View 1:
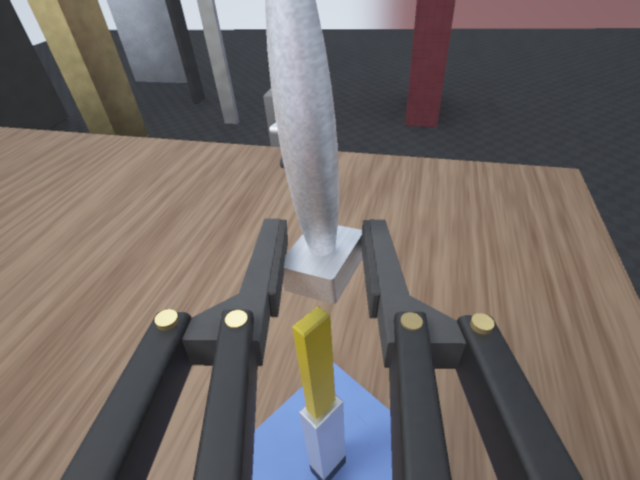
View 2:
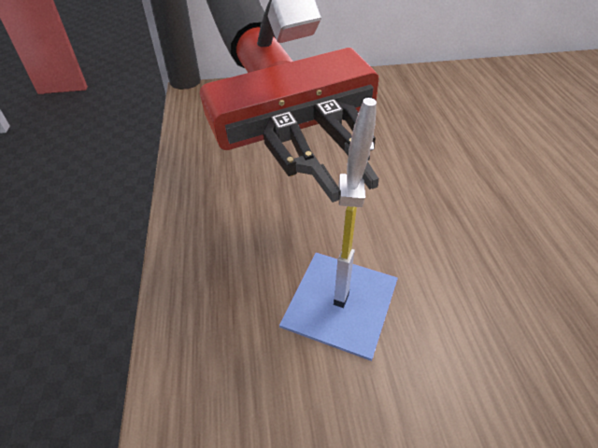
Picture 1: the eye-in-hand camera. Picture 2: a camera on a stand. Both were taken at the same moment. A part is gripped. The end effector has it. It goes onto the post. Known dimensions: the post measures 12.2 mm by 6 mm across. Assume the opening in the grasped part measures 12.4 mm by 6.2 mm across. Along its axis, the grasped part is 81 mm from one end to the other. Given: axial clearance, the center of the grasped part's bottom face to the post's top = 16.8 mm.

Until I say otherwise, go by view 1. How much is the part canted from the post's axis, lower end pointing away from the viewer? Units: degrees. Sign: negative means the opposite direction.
-4
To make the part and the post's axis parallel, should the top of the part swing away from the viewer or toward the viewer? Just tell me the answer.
Toward
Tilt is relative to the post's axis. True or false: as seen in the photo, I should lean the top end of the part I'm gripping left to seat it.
False
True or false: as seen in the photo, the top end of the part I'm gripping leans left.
True
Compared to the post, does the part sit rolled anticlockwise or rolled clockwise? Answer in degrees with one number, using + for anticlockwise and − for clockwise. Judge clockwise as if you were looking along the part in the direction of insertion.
20
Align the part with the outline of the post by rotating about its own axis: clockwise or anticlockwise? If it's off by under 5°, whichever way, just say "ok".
Clockwise
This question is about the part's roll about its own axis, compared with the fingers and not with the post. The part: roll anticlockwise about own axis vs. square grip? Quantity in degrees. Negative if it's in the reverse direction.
-25
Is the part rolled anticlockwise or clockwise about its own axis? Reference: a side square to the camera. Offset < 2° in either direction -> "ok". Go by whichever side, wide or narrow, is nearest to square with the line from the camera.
Clockwise
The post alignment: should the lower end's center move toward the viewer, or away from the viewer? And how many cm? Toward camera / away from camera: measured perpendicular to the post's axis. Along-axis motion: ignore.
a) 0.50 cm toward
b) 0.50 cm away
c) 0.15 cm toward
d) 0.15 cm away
a
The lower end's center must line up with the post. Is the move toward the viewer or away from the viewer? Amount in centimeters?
Toward, 0.50 cm
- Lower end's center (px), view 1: (325, 272)
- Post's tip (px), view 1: (311, 319)
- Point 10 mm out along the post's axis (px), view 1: (309, 300)
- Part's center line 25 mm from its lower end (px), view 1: (316, 205)
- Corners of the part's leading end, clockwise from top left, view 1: (317, 244), (365, 254), (335, 305), (282, 290)
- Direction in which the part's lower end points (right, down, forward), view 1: [0.11, 0.79, 0.60]
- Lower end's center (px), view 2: (350, 195)
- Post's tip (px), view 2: (351, 204)
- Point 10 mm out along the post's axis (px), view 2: (352, 195)
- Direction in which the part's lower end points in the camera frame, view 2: [-0.06, 0.66, 0.75]
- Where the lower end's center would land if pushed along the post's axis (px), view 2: (348, 211)
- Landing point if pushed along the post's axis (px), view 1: (327, 306)
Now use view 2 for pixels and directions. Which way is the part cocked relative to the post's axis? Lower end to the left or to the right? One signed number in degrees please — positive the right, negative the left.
-4
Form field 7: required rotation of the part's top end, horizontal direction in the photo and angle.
Left, 4°
